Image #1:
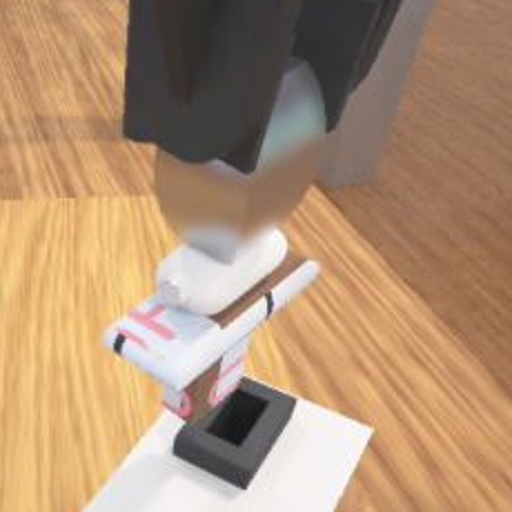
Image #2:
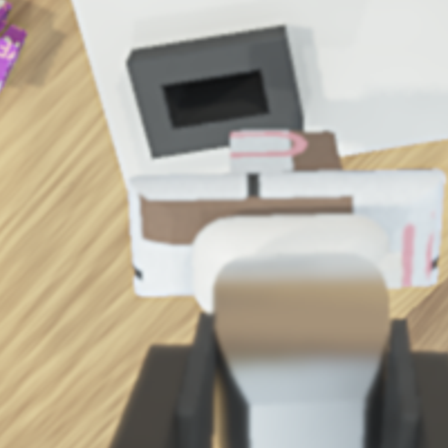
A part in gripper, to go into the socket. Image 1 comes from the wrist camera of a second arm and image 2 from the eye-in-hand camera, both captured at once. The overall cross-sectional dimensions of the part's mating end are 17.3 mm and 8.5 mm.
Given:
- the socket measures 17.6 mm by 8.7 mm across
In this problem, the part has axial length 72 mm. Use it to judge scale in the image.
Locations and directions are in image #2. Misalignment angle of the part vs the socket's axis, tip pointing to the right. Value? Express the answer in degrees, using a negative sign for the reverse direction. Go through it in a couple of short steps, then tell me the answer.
Tip at (282, 151)
50 mm back along its center line: (297, 321)
If it were straight, that would be at (272, 326)
The difference has a component of 23.6 px to the right
At about 8.08 px/mm, that's 23.6 / 8.08 = 2.9 mm
Its tail end leans asin(2.9 / 50) = 3° that way, so its tip points to the left
Answer: -3

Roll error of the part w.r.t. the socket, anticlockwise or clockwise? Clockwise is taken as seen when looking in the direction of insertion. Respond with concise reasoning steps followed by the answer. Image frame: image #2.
Across its tip, its midline runs from (236, 152) to (328, 150)
Matched to the socket, that would run from (237, 160) to (328, 142)
So it's rolled about 11° clockwise
Answer: clockwise

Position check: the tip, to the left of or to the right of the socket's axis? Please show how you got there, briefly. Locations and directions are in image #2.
Tip at (282, 151), socket at (216, 100)
Gap along the axis ≈ 12.2 mm
Pushed straight in, it lands at (284, 122)
Its miss has a component of 70.6 px to the right
Scale that way ≈ 5.63 px/mm
Offset = 70.6 / 5.63 = 12.5 mm
Answer: right

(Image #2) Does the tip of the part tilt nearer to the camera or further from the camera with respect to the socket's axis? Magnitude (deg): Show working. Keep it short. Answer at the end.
If it were straight, the part would be seen about 26° from end-on
It's seen about 25° from end-on
Its tail end leans 26 - 25 = 1° nearer to the camera, so its tip points further from the camera
Answer: further, 1 deg

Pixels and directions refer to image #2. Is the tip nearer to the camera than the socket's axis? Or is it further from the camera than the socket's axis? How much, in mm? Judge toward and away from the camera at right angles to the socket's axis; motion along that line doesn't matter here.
further, 2.4 mm

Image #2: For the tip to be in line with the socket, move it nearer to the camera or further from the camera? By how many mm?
nearer, 2.4 mm
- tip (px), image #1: (200, 397)
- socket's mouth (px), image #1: (238, 415)
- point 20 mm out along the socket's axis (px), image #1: (253, 354)
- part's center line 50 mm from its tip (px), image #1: (231, 200)
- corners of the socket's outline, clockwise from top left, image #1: (237, 387), (269, 401), (239, 446), (205, 430)
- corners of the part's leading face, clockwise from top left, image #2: (236, 131), (329, 130), (328, 170), (236, 172)
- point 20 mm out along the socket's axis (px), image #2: (205, 148)
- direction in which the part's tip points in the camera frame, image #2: [-0.14, -0.39, 0.91]
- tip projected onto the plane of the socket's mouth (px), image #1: (193, 433)
